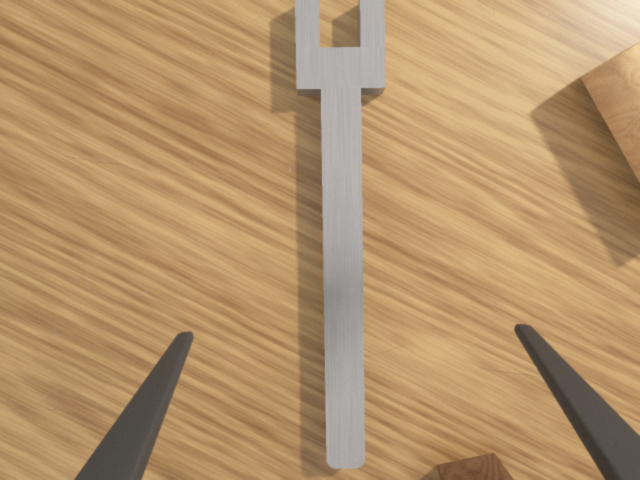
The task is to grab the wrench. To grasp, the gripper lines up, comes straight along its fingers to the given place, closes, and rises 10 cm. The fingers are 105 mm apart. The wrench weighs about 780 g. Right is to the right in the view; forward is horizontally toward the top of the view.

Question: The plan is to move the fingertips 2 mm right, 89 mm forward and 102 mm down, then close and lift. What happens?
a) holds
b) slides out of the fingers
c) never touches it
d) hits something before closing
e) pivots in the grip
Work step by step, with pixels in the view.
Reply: Open fingertips: [248, 126] and [438, 122]
Their height above the table: 23 mm
Way in: clear.
Between the pads: nothing. They close 9 mm short of it.
Answer: c

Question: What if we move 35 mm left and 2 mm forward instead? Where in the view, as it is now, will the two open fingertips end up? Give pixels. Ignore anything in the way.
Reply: [84, 328] and [406, 321]

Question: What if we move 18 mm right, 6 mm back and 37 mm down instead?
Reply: [262, 326] and [517, 320]

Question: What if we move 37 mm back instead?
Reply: [195, 446] and [511, 439]

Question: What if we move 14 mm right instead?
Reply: [236, 334] and [557, 326]

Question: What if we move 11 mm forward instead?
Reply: [192, 302] and [515, 295]

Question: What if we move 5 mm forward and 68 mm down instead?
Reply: [234, 286] and [451, 281]

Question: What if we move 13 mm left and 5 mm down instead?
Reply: [158, 331] and [468, 324]

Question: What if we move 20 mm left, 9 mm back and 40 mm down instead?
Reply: [174, 331] and [424, 325]
